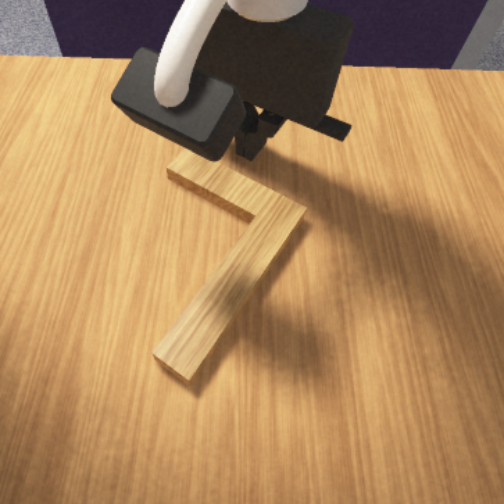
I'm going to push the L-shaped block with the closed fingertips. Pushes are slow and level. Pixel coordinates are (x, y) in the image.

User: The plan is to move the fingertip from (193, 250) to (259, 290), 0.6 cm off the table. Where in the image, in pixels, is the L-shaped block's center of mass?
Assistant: (229, 240)

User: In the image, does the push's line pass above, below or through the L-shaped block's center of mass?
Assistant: Below it

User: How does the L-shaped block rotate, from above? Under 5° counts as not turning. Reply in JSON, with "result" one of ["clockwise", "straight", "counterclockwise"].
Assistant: {"result": "counterclockwise"}
